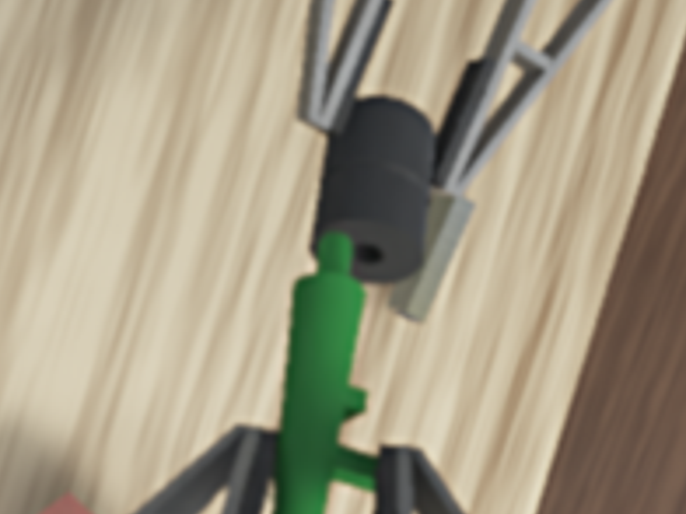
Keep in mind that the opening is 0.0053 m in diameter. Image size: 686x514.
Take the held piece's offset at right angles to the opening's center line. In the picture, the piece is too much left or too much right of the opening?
Too much left

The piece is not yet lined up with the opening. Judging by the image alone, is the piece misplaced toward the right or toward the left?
Toward the left

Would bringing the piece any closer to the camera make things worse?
Yes

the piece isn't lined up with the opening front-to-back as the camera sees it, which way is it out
forward, toward the camera
